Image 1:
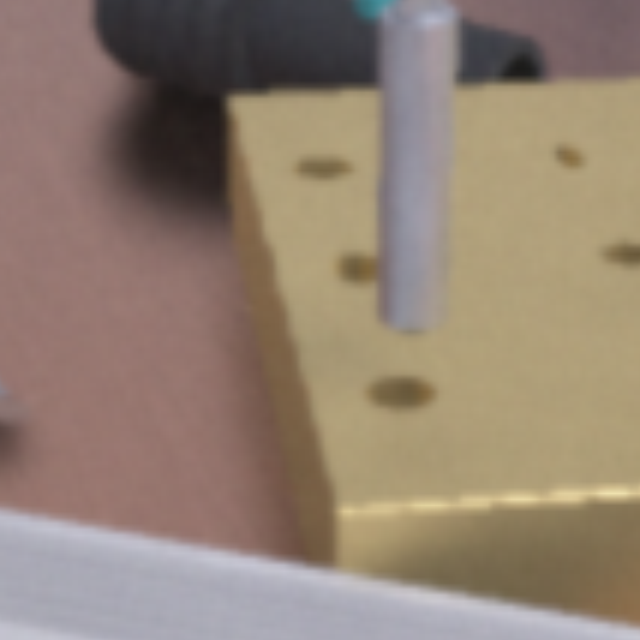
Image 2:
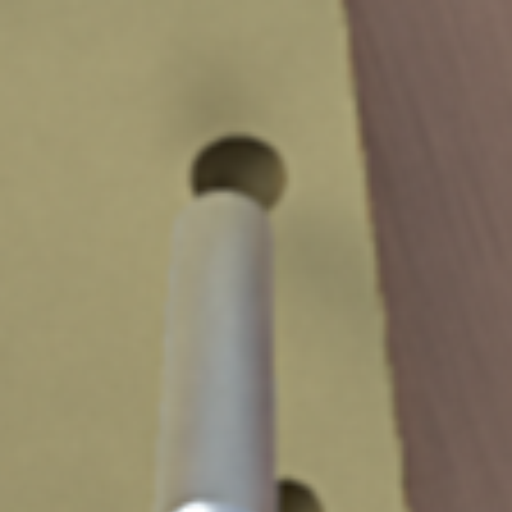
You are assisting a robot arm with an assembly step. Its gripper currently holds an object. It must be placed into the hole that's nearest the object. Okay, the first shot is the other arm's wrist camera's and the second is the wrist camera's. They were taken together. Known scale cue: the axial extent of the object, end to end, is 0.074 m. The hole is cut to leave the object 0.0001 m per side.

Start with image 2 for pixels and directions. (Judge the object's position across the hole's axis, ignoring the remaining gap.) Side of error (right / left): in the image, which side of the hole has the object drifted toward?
Left
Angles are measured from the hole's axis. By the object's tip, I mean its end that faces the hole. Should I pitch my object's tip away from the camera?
Yes.
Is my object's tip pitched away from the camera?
No.
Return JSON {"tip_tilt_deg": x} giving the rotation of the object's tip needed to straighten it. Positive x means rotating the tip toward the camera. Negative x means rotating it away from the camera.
{"tip_tilt_deg": -2.2}
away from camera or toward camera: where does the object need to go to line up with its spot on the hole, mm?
away from camera, 1.0 mm
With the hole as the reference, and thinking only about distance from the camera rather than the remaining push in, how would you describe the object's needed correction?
Further from the camera
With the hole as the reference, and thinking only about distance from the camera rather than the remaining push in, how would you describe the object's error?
Closer to the camera than the target
